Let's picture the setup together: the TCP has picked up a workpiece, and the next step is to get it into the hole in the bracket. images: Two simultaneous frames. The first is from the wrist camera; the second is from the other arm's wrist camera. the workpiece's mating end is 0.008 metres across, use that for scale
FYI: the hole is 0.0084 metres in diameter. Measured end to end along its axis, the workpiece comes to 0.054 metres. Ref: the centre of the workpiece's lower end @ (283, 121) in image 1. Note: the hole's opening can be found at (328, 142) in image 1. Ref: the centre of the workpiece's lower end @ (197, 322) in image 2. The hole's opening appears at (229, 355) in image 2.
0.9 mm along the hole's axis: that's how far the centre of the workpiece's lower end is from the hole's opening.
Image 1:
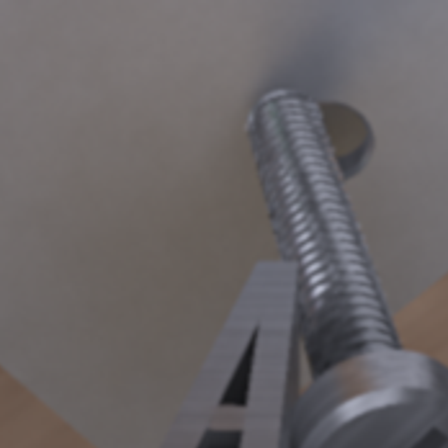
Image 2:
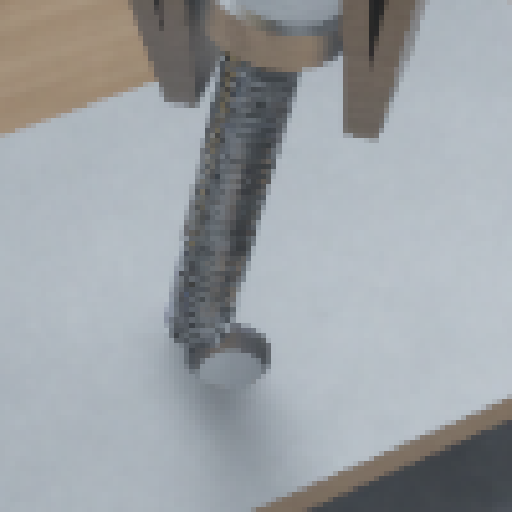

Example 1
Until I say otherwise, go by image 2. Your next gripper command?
Swing the workpiece's rear end 11 degrees left and 5 degrees to the far side, pivoting on its tip. Shift the workpiece 3 mm right and 4 mm to the near side. Then slide it straight in.
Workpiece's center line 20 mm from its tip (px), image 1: (316, 228)
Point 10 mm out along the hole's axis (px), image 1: (324, 193)
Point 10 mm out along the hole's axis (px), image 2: (225, 294)
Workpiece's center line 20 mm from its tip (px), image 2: (225, 209)
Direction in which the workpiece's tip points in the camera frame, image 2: [-0.30, 0.58, 0.76]
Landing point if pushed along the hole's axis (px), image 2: (197, 328)
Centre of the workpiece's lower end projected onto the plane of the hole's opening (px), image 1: (283, 117)
